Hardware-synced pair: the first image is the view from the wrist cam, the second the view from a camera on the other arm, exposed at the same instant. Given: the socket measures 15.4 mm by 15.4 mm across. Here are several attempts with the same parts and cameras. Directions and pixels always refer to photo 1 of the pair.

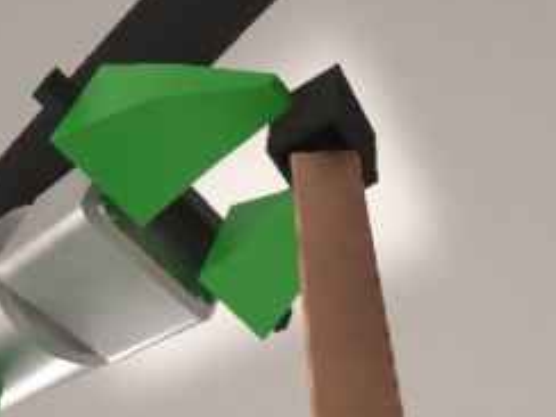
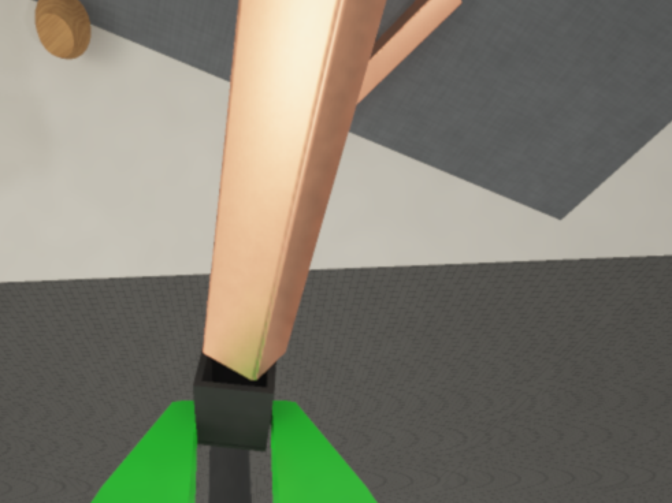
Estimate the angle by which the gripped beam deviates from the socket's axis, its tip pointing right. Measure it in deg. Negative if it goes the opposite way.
-6
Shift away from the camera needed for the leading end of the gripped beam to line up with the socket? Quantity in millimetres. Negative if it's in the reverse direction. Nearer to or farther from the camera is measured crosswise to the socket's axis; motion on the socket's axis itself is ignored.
-1.4
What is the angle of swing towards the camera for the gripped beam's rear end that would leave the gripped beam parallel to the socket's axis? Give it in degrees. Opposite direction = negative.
3
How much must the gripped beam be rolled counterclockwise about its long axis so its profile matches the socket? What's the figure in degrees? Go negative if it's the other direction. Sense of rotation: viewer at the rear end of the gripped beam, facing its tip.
28
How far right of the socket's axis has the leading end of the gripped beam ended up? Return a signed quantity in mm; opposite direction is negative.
0.8
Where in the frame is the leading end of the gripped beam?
(326, 183)
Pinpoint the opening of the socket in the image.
(322, 167)
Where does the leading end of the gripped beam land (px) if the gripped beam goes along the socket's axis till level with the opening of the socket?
(326, 173)

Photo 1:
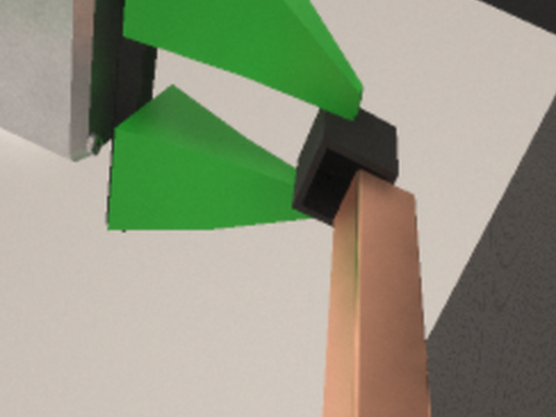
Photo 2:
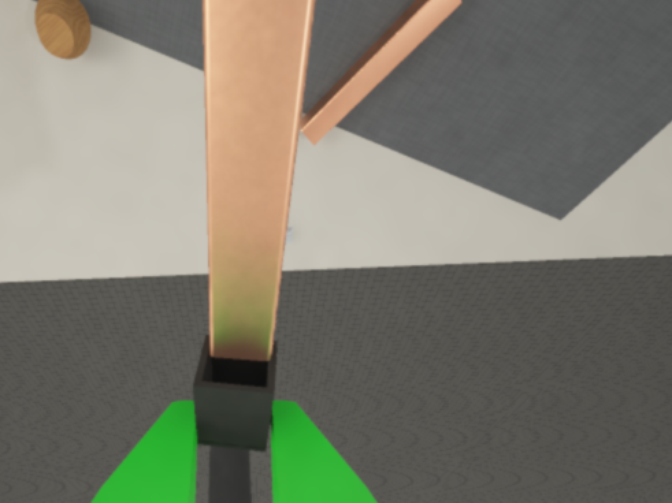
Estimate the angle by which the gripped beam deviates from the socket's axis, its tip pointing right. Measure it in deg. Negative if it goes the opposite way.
0
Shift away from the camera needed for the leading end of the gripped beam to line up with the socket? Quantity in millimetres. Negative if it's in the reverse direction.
-3.7
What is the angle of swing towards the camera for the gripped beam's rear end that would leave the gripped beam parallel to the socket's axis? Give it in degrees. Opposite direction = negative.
0
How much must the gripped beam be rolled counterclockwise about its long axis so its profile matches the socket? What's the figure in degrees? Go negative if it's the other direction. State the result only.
-1
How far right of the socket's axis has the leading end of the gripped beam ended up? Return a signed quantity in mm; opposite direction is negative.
7.1
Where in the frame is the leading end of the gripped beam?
(373, 209)
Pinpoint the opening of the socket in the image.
(344, 192)
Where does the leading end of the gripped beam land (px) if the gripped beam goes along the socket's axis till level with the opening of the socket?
(373, 208)
